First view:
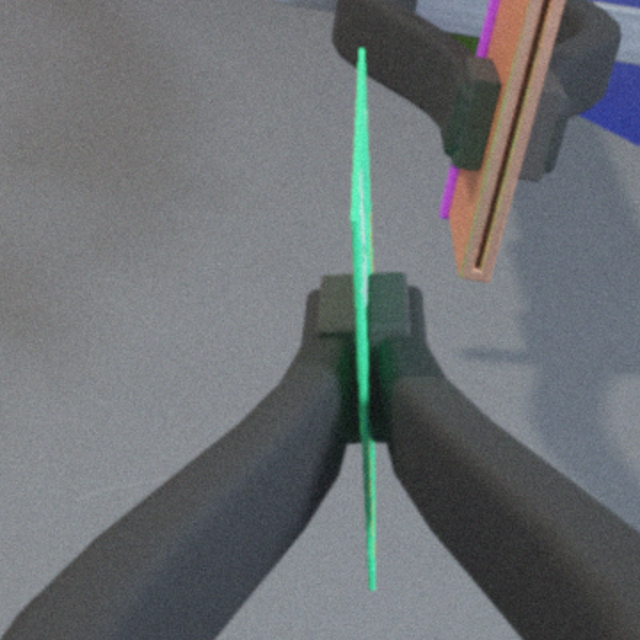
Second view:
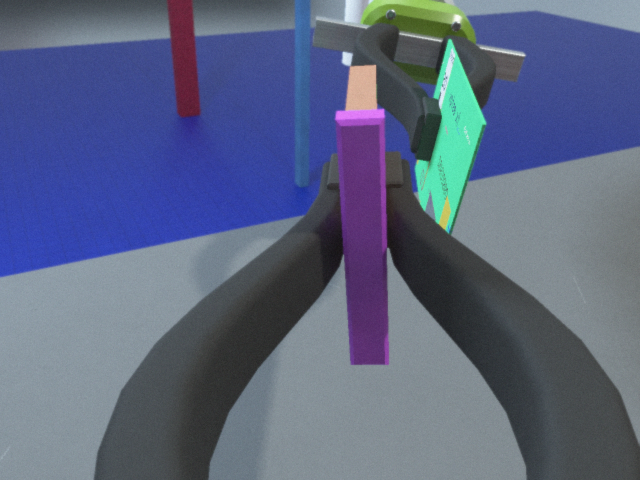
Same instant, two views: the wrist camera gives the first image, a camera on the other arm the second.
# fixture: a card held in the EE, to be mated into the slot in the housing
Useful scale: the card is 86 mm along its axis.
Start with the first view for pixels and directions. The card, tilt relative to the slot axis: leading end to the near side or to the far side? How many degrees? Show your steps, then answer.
Leading end at (367, 190)
50 mm back along its center line: (365, 300)
If it were straight, that would be at (365, 301)
The difference has a component of 1.3 px to the near side
At about 5.92 px/mm, that's 1.3 / 5.92 = 0.2 mm
Its back end leans asin(0.2 / 50) = 0° that way
So: 0°
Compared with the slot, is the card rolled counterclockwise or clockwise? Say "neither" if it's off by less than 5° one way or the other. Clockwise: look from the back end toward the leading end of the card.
counterclockwise
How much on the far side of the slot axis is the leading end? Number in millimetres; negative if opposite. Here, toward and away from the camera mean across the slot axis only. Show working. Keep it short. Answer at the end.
The first view: leading end at (367, 190), slot at (511, 139)
The second view: leading end at (456, 213), slot at (366, 174)
Let g be the gap along the axis, d the offset away from the first view's camera, and s the offset to the right in the first view
s ≈ -28.1 mm
In the first view it looks -0.7 mm out along the axis: 0.32 g + 0.93 d + 0.19 s = -0.7
In the second view it looks -10.7 mm out along the axis: 0.43 g - 0.86 d + 0.28 s = -10.7
Solving: g = 2.0 mm, d = 4.3 mm
So: 4.3
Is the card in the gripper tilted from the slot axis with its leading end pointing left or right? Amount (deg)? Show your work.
Leading end at (367, 190)
50 mm back along its center line: (365, 300)
If it were straight, that would be at (365, 301)
The difference has a component of 0.8 px right
At about 6.52 px/mm, that's 0.8 / 6.52 = 0.1 mm
Its back end leans asin(0.1 / 50) = 0° that way
So: 0°
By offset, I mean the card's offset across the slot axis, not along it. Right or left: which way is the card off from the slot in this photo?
It's off to the left.
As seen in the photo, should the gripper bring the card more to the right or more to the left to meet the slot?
It should bring it more to the right.
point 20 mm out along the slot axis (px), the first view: (523, 174)
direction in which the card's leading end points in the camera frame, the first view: [0.07, -0.47, 0.88]
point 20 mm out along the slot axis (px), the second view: (367, 145)
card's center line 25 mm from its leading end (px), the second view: (447, 174)
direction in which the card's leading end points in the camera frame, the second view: [-0.07, 0.52, -0.85]
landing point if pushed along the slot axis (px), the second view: (457, 216)
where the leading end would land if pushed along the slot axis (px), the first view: (367, 187)
